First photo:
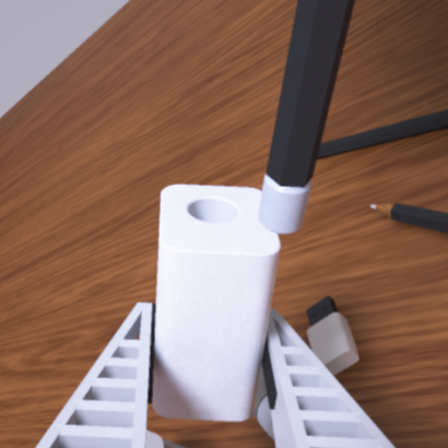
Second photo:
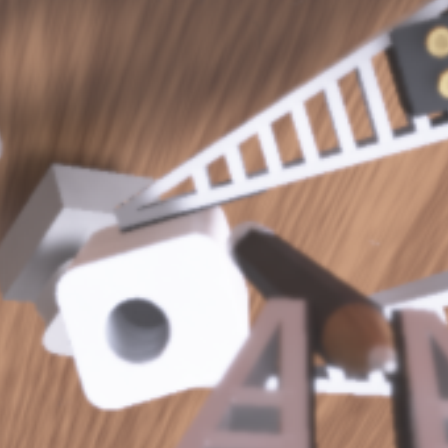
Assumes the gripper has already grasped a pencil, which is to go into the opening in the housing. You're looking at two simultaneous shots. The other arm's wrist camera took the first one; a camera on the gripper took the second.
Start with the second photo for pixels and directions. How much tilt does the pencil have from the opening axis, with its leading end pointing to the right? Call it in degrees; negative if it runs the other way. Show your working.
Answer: Leading end at [249, 246]
50 mm back along its center line: [295, 285]
If it were straight, that would be at [251, 302]
The difference has a component of 44.2 px to the right
At about 7.55 px/mm, that's 44.2 / 7.55 = 5.9 mm
Its tail end leans asin(5.9 / 50) = 7° that way, so its leading end points to the left
Answer: -7

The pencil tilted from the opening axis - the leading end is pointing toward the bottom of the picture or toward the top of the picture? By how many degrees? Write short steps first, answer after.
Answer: Leading end at [249, 246]
50 mm back along its center line: [295, 285]
If it were straight, that would be at [251, 302]
The difference has a component of 17.2 px toward the top of the picture
At about 7.48 px/mm, that's 17.2 / 7.48 = 2.3 mm
Its tail end leans asin(2.3 / 50) = 3° that way, so its leading end points toward the bottom of the picture
Answer: Down, 3 deg

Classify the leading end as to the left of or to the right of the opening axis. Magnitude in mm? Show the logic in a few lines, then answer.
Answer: Leading end at [249, 246], opening at [136, 330]
Gap along the axis ≈ 11.0 mm
Pushed straight in, it lands at [249, 236]
Its miss has a component of 113.3 px to the right
Scale that way ≈ 5.76 px/mm
Offset = 113.3 / 5.76 = 19.7 mm
Answer: Right, 19.7 mm

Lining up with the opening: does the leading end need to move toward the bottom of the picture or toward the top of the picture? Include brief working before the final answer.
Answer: Leading end at [249, 246], opening at [136, 330]
Gap along the axis ≈ 11.0 mm
Pushed straight in, it lands at [249, 236]
Its miss has a component of 94.1 px toward the top of the picture
Scale that way ≈ 5.72 px/mm
Offset = 94.1 / 5.72 = 16.5 mm
Answer: Down
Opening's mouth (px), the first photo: [213, 209]
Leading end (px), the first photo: [279, 223]
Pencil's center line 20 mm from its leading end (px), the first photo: [298, 130]
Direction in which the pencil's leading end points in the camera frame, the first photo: [-0.04, 0.79, 0.62]
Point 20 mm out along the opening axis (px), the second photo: [127, 356]
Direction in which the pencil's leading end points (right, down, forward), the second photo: [-0.11, -0.01, 0.99]
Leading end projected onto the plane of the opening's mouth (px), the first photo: [271, 270]

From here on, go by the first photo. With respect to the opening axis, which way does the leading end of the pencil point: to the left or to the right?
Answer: Left

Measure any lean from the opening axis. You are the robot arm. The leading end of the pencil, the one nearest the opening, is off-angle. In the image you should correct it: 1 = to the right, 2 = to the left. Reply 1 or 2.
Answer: 1
